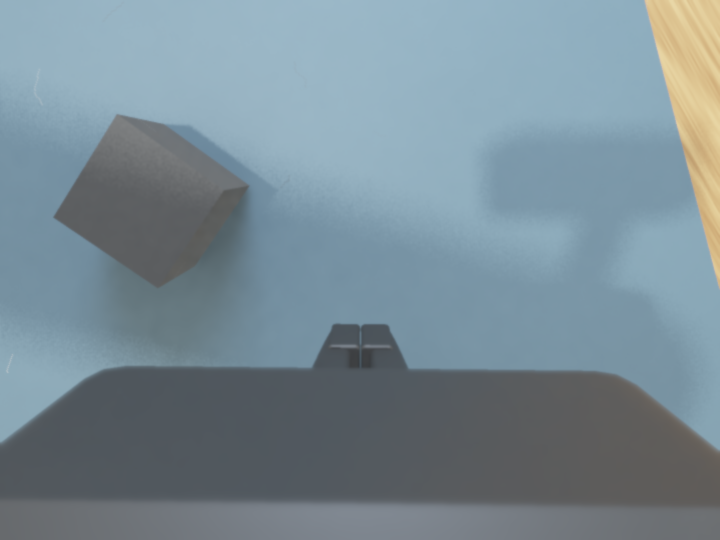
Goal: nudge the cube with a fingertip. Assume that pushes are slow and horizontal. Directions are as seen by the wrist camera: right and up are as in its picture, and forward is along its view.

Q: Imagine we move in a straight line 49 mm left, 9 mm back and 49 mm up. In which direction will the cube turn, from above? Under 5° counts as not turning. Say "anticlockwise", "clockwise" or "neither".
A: anticlockwise
